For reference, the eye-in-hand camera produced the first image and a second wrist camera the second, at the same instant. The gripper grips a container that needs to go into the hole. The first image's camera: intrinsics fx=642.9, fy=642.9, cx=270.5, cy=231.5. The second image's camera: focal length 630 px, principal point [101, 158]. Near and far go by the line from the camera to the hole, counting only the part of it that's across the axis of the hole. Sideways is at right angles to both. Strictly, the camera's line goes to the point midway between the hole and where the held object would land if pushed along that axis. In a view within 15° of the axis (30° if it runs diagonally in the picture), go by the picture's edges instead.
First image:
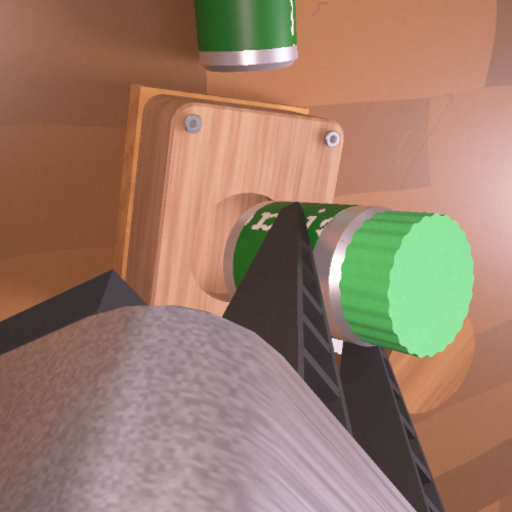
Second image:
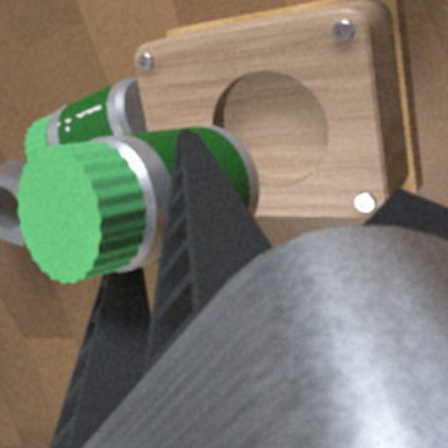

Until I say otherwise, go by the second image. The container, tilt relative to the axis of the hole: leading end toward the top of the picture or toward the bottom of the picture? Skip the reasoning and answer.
down
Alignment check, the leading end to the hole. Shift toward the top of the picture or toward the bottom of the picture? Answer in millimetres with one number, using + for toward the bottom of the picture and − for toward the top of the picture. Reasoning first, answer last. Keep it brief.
Leading end at [215, 182], hole at [267, 130]
Gap along the axis ≈ 25.1 mm
Pushed straight in, it lands at [254, 154]
Its miss has a component of 26.1 px toward the bottom of the picture
Scale that way ≈ 3.36 px/mm
Offset = 26.1 / 3.36 = 7.8 mm
=> -7.8
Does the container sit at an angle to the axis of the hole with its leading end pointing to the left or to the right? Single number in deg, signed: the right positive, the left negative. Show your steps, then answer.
Leading end at [215, 182]
50 mm back along its center line: [58, 214]
If it were straight, that would be at [101, 265]
The difference has a component of 51.0 px to the left
At about 4.22 px/mm, that's 51.0 / 4.22 = 12.1 mm
Its rear end leans asin(12.1 / 50) = 14° that way, so its leading end points to the right
=> 14
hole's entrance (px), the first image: [243, 248]
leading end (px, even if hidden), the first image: [265, 258]
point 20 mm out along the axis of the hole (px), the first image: [275, 270]
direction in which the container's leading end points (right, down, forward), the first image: [-0.65, -0.07, 0.75]
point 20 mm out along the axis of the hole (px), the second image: [237, 151]
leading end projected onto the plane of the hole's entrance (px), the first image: [224, 232]
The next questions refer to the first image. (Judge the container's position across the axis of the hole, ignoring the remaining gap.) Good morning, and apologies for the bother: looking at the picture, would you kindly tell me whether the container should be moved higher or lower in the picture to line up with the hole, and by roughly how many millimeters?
Lower, by 1.1 mm
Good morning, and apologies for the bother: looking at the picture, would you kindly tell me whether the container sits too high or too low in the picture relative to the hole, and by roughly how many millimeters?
Too high, by 1.1 mm
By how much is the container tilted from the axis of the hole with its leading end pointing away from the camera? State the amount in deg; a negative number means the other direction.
-4
